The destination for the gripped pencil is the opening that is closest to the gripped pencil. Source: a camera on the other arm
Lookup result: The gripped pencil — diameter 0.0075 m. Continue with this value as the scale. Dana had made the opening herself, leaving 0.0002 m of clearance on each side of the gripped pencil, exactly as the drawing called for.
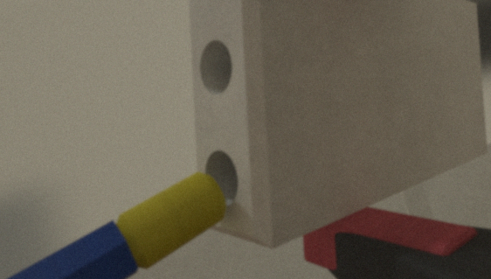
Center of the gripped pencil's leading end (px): (215, 192)
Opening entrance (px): (220, 178)
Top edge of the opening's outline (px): (215, 150)
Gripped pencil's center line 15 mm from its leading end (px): (104, 258)
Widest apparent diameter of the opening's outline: 56 px
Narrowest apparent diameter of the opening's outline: 32 px
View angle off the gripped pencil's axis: 73 degrees
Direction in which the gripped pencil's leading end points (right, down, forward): [0.72, -0.35, 0.60]
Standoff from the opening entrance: 1 mm
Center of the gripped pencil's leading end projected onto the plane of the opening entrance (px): (224, 189)
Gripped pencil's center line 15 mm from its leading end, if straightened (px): (101, 223)

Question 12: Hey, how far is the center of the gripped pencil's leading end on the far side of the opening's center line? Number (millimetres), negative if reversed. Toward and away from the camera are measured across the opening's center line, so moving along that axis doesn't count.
0

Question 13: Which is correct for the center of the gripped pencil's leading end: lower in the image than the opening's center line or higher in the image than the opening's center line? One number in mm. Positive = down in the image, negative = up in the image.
2

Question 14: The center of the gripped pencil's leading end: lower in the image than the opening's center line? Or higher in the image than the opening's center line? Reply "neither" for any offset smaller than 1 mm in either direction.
Lower

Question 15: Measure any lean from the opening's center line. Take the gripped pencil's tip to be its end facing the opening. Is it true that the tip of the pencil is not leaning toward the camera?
No

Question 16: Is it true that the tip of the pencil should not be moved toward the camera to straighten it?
Yes

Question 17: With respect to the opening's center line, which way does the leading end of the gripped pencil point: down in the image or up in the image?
Up
